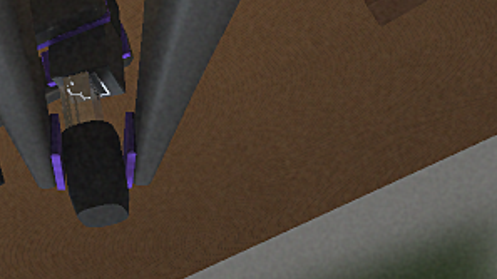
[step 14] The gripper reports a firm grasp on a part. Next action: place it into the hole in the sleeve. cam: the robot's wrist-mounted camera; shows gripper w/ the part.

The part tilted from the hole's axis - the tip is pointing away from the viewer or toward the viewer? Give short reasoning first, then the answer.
Tip at (81, 85)
30 mm back along its center line: (98, 189)
If it were straight, that would be at (89, 193)
The difference has a component of 2.9 px toward the viewer
At about 1.33 px/mm, that's 2.9 / 1.33 = 2.2 mm
Its back end leans asin(2.2 / 30) = 4° that way, so its tip points away from the viewer
Answer: away
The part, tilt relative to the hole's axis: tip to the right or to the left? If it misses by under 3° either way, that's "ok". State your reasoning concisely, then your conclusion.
Tip at (81, 85)
30 mm back along its center line: (98, 189)
If it were straight, that would be at (89, 193)
The difference has a component of 9.8 px to the right
At about 3.92 px/mm, that's 9.8 / 3.92 = 2.5 mm
Its back end leans asin(2.5 / 30) = 5° that way, so its tip points to the left
Answer: left
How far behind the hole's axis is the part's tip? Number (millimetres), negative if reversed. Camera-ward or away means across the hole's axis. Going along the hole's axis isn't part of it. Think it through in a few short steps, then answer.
Tip at (81, 85), hole at (89, 86)
Gap along the axis ≈ 1.6 mm
Pushed straight in, it lands at (81, 79)
Its miss has a component of 7.0 px toward the viewer
Scale that way ≈ 1.83 px/mm
Offset = 7.0 / 1.83 = 3.8 mm
Answer: -3.8
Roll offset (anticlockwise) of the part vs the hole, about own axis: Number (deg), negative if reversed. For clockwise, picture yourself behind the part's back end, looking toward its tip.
-3
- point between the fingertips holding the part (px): (94, 170)
